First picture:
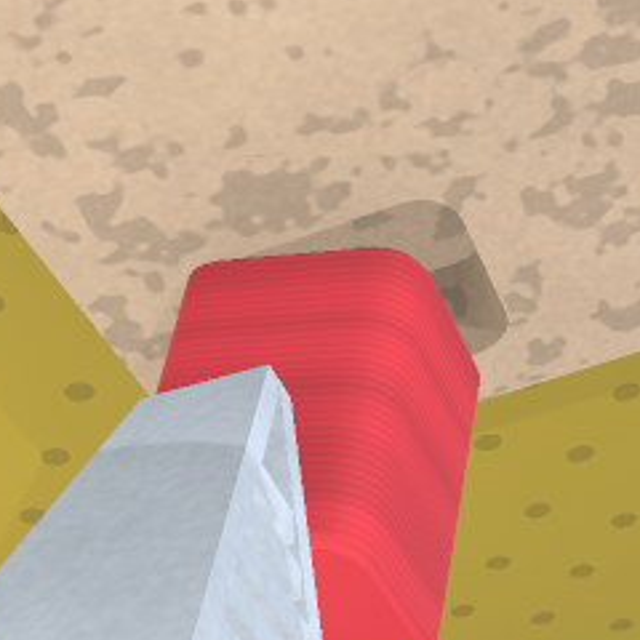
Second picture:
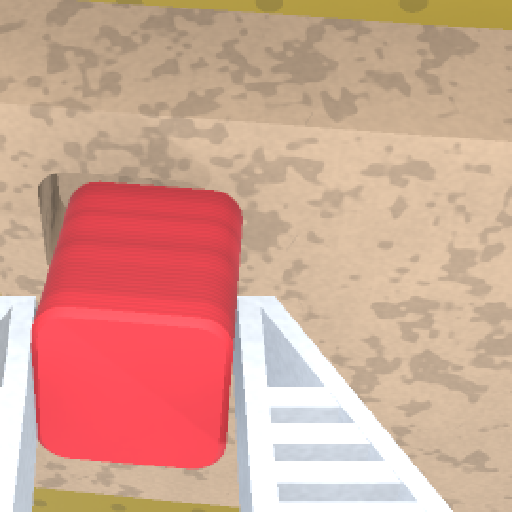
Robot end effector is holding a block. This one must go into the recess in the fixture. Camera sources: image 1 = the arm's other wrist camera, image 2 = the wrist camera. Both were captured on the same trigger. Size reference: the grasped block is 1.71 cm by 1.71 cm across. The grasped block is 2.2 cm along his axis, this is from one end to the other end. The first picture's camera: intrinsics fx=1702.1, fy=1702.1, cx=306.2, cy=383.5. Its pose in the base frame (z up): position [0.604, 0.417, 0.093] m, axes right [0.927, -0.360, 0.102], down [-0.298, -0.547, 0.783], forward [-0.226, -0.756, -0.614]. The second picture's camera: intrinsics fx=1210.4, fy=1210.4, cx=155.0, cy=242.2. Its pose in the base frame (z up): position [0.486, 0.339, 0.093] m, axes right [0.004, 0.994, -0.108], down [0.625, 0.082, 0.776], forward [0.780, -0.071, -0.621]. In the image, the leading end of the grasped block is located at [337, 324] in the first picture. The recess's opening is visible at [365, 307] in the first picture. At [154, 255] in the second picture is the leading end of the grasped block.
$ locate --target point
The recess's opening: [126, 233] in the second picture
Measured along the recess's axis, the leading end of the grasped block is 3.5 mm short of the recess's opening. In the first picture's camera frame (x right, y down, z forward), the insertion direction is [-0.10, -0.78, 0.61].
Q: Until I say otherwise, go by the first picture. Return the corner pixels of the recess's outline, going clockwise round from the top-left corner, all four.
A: [199, 272], [447, 187], [519, 340], [295, 412]
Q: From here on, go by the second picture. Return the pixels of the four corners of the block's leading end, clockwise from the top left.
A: [75, 181], [238, 193], [228, 324], [76, 311]
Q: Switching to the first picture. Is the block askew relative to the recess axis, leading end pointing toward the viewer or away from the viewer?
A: toward
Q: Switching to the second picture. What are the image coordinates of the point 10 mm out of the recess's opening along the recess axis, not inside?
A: [114, 312]
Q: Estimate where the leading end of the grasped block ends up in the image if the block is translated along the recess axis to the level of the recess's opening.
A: [158, 228]
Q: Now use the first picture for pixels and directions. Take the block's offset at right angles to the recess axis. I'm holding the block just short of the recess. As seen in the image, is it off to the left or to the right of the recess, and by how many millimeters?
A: To the left, 2.1 mm
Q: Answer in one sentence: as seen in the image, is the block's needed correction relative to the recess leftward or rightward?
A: Its needed correction is rightward.
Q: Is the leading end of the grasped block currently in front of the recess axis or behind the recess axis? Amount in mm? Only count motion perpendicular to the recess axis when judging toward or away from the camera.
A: in front, 2.8 mm
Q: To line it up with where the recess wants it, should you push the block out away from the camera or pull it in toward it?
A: Push out
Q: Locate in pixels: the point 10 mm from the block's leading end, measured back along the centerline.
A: [310, 449]
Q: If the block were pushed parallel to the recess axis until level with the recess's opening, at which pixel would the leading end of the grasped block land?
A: [332, 286]
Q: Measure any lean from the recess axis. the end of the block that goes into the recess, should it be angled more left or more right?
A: left
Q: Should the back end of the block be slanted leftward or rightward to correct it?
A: It should be slanted rightward.
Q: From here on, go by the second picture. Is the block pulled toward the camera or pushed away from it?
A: pulled
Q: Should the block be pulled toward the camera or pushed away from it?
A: pushed
